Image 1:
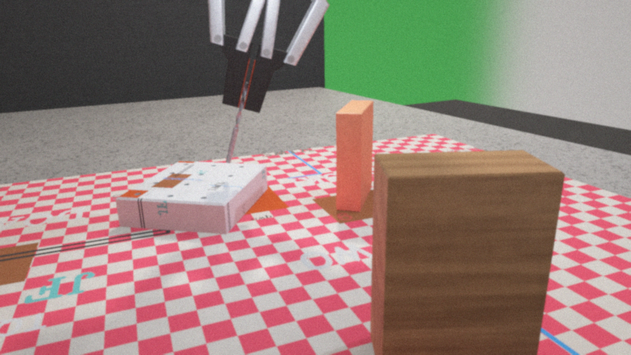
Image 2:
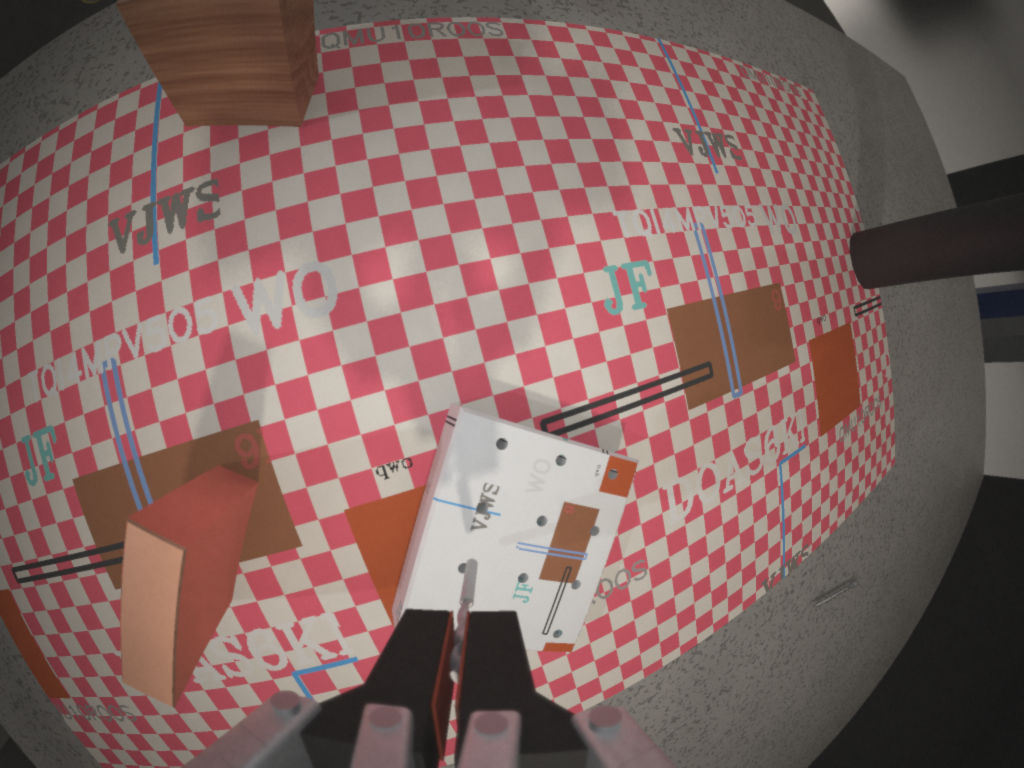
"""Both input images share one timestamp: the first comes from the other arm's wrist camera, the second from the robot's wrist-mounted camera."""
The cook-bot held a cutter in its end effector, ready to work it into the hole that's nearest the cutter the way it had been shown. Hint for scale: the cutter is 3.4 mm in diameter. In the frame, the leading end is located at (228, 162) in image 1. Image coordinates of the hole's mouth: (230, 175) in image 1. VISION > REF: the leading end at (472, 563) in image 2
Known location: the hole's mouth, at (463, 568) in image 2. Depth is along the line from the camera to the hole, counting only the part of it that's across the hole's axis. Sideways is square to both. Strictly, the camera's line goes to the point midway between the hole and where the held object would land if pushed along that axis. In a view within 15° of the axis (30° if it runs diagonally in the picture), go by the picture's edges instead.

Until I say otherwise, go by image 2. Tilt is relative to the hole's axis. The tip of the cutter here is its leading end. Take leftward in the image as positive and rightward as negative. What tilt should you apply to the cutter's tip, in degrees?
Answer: 15°
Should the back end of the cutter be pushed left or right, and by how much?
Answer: Right, 15°
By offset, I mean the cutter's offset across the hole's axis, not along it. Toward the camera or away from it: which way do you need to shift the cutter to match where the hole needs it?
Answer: Away
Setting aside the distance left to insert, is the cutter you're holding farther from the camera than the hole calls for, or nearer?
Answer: Nearer
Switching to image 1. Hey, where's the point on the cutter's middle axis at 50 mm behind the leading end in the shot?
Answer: (245, 87)
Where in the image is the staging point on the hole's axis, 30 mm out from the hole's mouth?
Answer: (227, 132)
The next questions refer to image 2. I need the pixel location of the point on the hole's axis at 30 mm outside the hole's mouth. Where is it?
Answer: (488, 613)
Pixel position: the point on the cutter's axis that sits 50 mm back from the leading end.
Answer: (457, 667)
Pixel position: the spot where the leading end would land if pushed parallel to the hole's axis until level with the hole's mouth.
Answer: (464, 549)
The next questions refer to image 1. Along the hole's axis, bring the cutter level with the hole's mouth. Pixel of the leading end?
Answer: (229, 178)
